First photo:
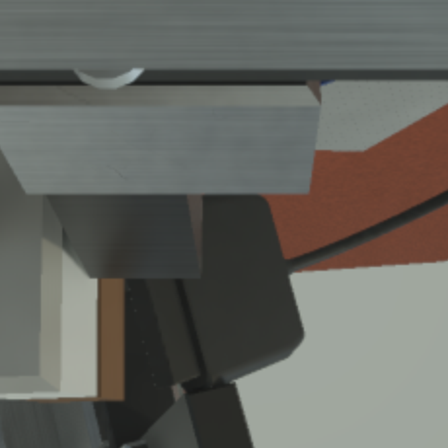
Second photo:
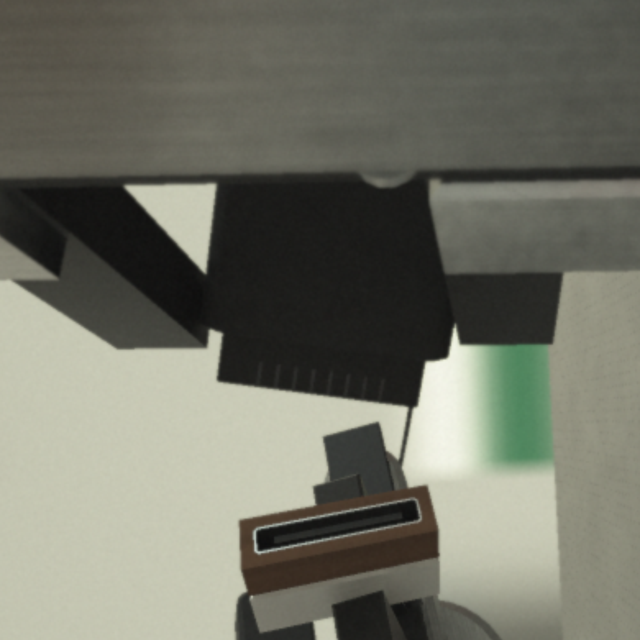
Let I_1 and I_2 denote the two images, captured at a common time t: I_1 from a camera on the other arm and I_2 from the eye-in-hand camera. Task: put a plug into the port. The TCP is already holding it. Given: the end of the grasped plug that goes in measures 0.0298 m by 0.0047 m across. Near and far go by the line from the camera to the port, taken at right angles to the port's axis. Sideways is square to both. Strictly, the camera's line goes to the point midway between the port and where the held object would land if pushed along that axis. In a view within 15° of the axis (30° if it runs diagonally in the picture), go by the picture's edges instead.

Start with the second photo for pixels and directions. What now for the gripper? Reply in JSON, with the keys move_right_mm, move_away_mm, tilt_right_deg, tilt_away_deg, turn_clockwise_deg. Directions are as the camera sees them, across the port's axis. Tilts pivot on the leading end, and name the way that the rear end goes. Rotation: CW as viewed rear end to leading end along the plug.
{"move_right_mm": -0.3, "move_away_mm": 4.0, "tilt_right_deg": -16, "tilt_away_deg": -26, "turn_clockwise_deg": -9}
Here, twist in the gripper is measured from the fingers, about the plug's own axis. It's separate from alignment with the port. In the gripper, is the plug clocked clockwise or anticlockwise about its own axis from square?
Anticlockwise
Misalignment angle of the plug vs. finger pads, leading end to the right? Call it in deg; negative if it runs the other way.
-12
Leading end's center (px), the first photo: (142, 306)
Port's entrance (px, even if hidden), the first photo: (85, 269)
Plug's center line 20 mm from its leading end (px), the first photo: (210, 288)
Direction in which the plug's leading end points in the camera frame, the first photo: [-0.57, 0.14, -0.81]
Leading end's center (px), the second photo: (319, 390)
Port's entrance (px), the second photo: (338, 525)
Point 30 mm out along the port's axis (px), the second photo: (321, 416)
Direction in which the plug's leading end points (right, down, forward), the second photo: [-0.18, 0.96, 0.20]
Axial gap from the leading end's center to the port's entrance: 39.9 mm
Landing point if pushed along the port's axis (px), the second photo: (342, 542)
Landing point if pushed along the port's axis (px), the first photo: (58, 268)
